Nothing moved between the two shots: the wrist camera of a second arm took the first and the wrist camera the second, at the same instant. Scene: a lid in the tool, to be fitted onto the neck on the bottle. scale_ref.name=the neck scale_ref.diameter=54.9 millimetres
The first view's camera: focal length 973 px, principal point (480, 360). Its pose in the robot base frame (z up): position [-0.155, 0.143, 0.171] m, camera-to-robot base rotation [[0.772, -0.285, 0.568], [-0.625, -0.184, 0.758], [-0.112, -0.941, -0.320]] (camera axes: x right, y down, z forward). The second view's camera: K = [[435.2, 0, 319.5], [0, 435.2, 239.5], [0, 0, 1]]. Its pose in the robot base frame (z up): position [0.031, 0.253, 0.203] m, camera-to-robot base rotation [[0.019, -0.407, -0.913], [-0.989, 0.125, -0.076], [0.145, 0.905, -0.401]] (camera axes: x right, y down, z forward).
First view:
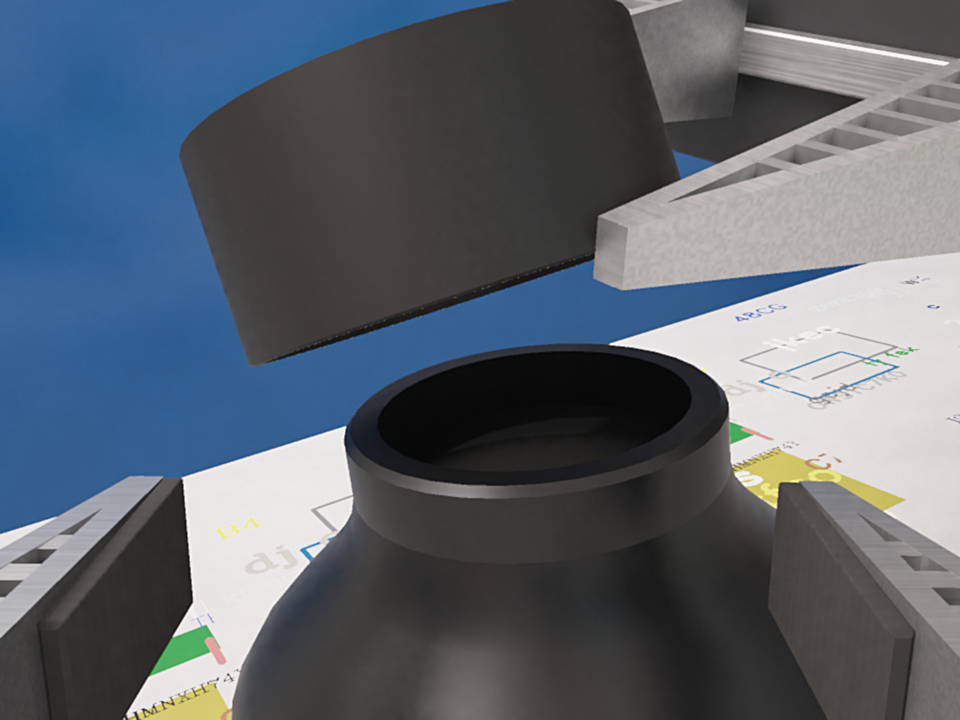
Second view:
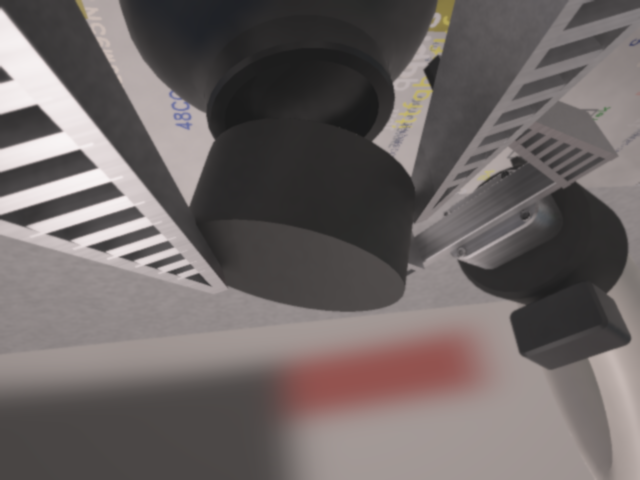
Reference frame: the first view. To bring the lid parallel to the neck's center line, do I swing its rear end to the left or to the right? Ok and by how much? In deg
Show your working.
Leading end at (471, 296)
20 mm back along its center line: (425, 152)
If it were straight, that would be at (453, 145)
The difference has a component of 30.7 px to the left
At about 7.71 px/mm, that's 30.7 / 7.71 = 4.0 mm
Its rear end leans asin(4.0 / 20) = 12° that way, so its leading end points to the right
=> 12 degrees right

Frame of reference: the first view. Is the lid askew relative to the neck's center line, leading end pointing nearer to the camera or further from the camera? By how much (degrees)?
16 degrees nearer

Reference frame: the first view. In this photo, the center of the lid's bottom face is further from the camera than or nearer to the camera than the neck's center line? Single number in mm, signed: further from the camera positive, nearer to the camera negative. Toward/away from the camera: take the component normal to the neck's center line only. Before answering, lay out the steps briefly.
The first view: leading end at (471, 296), neck at (532, 402)
The second view: leading end at (310, 188), neck at (303, 121)
Let g be the gap along the axis, d the offset away from the first view's camera, and s the offset to the right in the first view
s ≈ -6.7 mm
In the first view it looks 14.8 mm out along the axis: 0.93 g + 0.37 d + 0.01 s = 14.8
In the second view it looks 19.1 mm out along the axis: 0.78 g - 0.43 d - 0.46 s = 19.1
Solving: g = 17.9 mm, d = -4.8 mm
=> -4.8
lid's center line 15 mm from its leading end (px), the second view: (300, 233)
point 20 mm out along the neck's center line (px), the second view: (312, 179)
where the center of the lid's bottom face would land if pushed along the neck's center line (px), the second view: (302, 138)
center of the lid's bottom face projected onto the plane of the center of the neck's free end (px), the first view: (486, 420)

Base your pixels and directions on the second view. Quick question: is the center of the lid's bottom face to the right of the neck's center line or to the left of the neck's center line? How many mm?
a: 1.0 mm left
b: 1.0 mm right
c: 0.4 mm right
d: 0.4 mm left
a

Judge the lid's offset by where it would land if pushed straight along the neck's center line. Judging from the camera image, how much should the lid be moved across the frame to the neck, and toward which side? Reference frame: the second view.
1.0 mm toward the right
